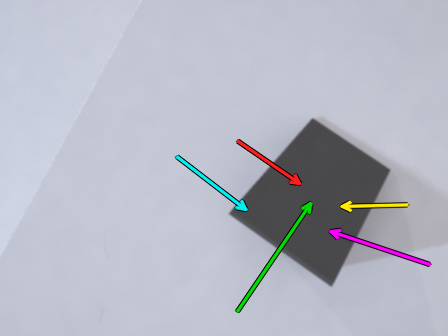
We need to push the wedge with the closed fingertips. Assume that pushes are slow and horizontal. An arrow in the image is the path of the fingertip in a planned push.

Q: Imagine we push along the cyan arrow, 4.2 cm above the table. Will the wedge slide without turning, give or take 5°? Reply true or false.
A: false
